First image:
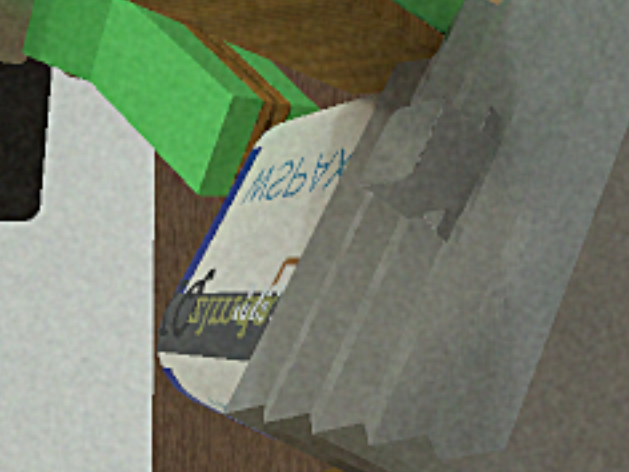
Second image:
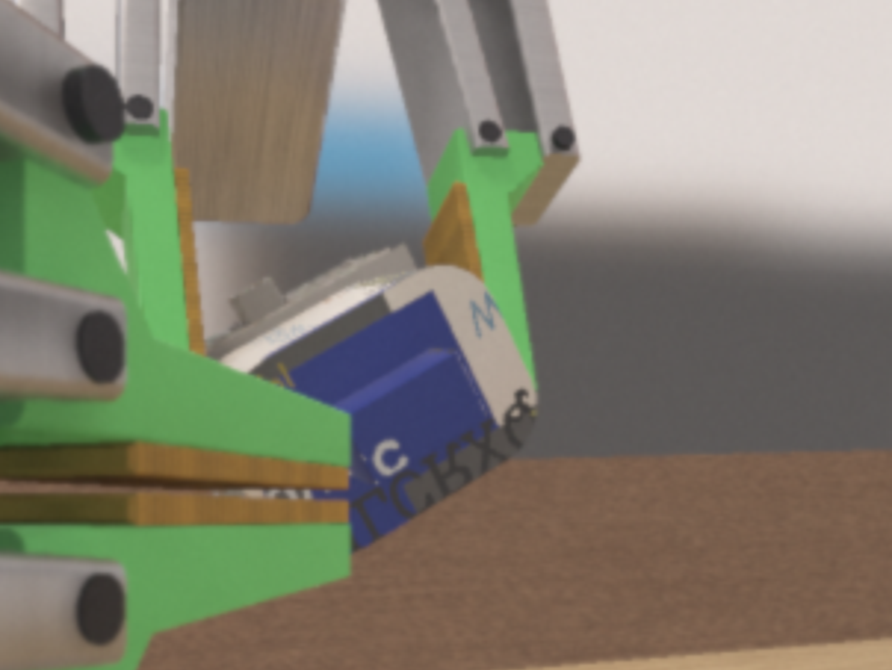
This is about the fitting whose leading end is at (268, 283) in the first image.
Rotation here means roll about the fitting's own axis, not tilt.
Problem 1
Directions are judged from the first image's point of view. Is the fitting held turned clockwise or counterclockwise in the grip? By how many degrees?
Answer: 28.6° clockwise
